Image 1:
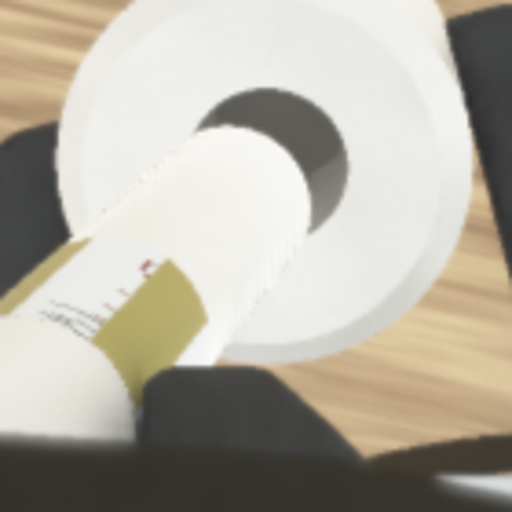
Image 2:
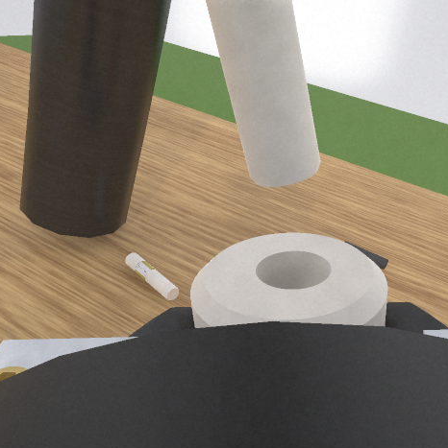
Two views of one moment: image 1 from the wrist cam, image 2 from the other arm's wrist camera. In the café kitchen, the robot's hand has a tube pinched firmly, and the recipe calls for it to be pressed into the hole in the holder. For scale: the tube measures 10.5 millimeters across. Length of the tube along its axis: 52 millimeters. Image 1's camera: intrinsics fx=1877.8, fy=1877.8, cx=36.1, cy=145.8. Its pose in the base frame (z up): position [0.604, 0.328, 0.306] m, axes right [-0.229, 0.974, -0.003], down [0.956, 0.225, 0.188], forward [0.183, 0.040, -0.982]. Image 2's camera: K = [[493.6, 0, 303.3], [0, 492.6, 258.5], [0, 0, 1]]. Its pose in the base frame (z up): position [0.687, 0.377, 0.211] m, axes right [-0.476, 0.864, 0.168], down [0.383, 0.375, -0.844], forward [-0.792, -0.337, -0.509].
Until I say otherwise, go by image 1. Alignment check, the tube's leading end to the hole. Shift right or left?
right
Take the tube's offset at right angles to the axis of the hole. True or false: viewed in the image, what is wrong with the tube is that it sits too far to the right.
False
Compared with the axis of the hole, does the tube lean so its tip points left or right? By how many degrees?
right, 9°
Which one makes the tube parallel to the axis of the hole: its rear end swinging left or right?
right
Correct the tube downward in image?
Yes
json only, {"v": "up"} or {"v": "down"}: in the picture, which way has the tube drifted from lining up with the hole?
{"v": "up"}
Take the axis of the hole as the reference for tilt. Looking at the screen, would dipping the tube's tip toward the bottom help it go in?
Yes
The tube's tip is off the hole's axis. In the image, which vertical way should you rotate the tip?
Down
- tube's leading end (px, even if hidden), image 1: (235, 199)
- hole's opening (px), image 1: (266, 167)
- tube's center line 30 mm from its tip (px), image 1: (92, 354)
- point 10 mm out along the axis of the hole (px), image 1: (256, 198)
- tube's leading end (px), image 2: (286, 173)
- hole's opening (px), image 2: (293, 268)
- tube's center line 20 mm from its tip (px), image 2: (254, 25)
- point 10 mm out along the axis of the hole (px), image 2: (291, 211)
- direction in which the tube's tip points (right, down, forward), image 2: [0.18, 0.86, 0.48]
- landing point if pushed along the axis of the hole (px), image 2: (289, 264)
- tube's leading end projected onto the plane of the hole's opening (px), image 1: (252, 152)
